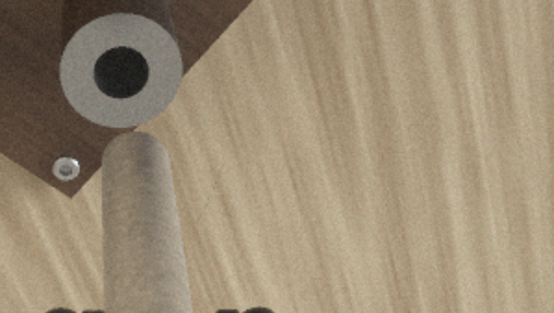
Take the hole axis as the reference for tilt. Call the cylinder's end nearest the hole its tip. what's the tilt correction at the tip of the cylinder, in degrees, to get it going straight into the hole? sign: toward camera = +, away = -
+3°
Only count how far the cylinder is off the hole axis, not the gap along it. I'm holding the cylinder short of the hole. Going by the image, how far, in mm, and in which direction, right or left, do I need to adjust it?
0.6 mm, left
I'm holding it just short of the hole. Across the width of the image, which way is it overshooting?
To the right.
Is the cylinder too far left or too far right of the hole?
right
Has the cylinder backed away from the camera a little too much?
No
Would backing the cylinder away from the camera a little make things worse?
No
